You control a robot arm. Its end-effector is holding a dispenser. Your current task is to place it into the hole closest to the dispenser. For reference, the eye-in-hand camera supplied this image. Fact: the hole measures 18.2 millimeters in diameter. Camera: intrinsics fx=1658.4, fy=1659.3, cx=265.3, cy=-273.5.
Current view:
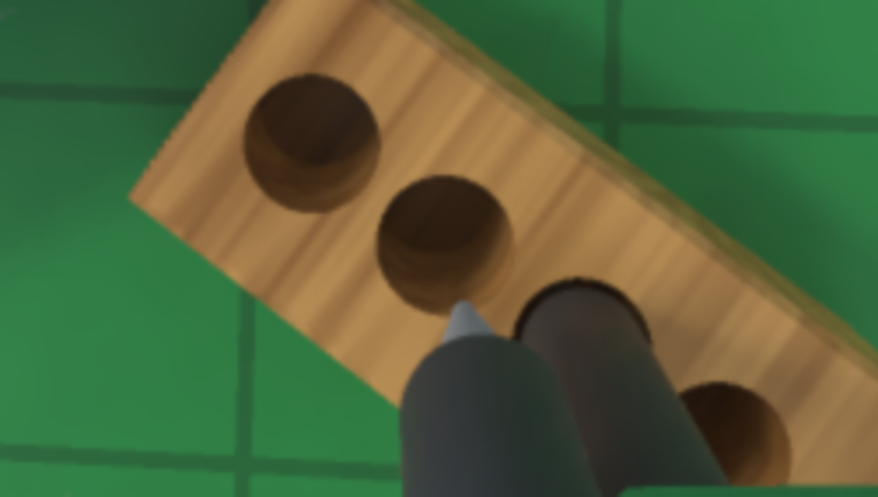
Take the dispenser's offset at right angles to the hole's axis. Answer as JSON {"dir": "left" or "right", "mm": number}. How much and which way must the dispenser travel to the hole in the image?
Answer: {"dir": "left", "mm": 0.7}
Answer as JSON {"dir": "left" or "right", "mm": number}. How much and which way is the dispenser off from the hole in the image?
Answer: {"dir": "right", "mm": 0.7}
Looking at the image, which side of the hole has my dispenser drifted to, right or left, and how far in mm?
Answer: Right, 0.7 mm
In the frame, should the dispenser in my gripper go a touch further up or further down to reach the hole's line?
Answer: up
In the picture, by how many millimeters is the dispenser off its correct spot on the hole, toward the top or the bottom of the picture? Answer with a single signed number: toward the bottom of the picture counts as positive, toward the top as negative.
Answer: +0.8 mm
